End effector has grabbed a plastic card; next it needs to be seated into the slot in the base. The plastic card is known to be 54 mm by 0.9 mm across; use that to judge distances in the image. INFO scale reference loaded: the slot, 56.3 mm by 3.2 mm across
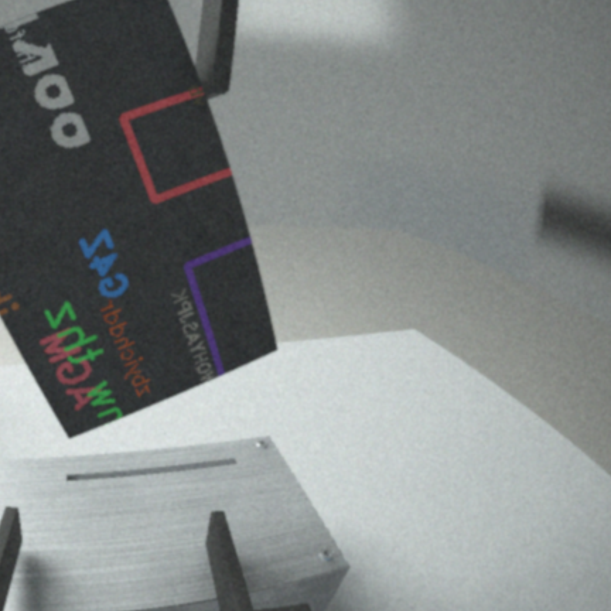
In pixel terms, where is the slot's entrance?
(154, 470)
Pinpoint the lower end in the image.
(175, 395)
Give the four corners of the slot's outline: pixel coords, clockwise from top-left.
(66, 474), (234, 457), (237, 463), (66, 481)
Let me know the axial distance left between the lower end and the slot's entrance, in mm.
42 mm
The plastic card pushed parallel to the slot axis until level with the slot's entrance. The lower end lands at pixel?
(165, 518)
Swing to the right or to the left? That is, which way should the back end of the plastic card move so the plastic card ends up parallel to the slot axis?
right
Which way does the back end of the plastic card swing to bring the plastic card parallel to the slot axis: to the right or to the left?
right
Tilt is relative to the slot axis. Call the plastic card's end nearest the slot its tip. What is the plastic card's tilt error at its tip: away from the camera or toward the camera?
The tip is off by 6° away from the camera.
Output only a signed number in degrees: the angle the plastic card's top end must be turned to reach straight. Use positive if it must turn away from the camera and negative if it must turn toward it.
6
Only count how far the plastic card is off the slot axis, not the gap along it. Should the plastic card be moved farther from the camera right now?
Yes
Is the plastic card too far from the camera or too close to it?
Too close to the camera, by 21 mm.
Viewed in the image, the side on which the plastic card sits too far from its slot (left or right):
Right
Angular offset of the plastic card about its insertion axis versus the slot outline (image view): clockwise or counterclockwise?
counterclockwise
